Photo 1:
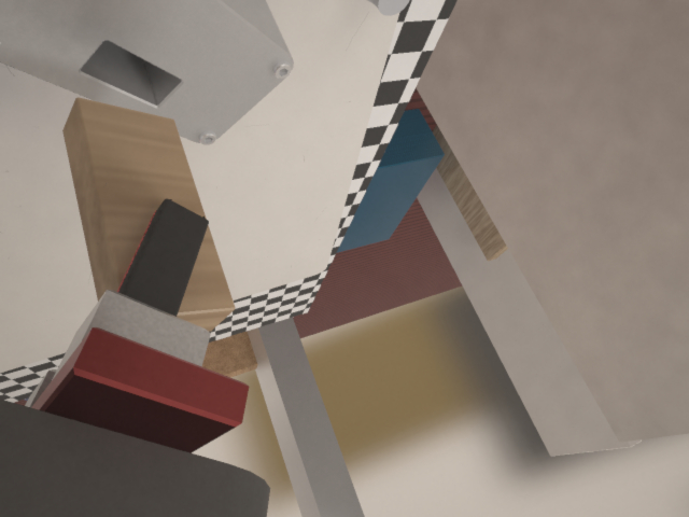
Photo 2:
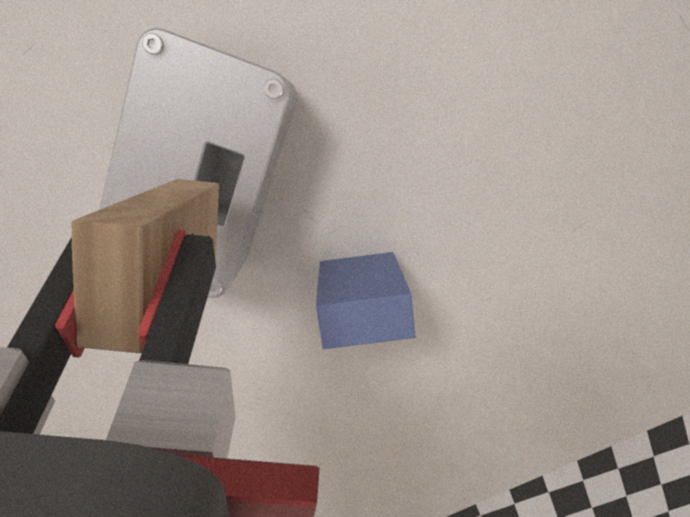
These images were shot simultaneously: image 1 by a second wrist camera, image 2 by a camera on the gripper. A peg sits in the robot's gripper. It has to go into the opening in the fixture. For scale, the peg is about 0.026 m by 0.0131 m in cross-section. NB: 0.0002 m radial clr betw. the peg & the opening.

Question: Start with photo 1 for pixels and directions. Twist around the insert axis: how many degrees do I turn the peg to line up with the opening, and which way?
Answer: 13°, clockwise
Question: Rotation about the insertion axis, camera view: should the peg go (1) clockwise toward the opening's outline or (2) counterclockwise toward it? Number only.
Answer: 1
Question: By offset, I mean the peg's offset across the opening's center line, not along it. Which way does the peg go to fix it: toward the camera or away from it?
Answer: Away from the camera, 5 mm.
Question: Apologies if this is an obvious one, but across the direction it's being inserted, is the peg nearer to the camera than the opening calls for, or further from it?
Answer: nearer
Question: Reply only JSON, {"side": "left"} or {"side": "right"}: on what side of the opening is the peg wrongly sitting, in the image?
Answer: {"side": "left"}
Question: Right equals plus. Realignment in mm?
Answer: 7 mm
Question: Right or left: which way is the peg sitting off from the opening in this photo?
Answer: left
